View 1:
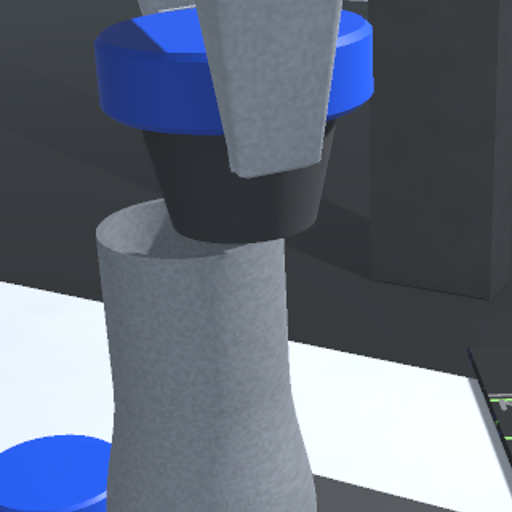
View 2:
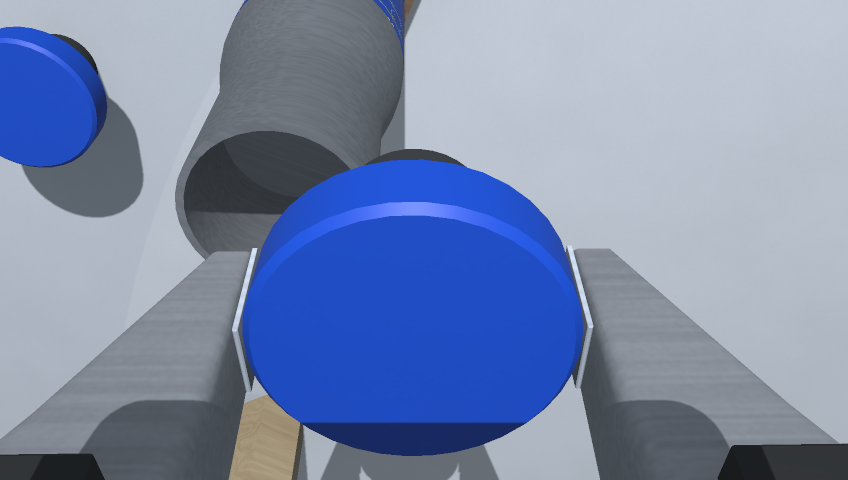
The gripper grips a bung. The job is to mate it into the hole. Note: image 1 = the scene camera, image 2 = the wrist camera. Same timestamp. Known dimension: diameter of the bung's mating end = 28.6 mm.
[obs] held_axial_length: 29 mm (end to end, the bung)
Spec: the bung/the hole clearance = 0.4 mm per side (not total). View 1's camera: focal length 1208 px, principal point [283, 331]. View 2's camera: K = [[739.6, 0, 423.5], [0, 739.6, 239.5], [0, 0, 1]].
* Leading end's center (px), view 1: [244, 219]
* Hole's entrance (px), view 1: [189, 224]
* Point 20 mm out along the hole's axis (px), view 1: [180, 109]
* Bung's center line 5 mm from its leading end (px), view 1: [242, 188]
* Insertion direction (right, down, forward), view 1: [0.04, 0.91, 0.42]
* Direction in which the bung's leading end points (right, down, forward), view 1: [0.04, 0.91, 0.41]
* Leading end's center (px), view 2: [414, 214]
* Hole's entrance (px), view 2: [276, 212]
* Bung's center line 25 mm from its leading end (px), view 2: [413, 326]
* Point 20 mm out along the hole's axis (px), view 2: [255, 291]
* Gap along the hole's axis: 8 mm
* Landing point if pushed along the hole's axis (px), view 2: [414, 187]
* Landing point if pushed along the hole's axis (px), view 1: [247, 265]
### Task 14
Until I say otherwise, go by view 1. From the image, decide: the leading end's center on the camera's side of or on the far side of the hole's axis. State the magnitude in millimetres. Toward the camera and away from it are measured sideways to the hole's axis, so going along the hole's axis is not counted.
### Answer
Camera's side, 21 mm
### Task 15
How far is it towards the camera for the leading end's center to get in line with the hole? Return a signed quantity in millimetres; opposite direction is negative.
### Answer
-21
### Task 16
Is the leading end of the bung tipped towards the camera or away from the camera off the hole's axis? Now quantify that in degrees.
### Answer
Towards, 1 deg
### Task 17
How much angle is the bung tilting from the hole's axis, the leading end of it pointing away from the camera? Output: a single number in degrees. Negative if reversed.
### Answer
-1
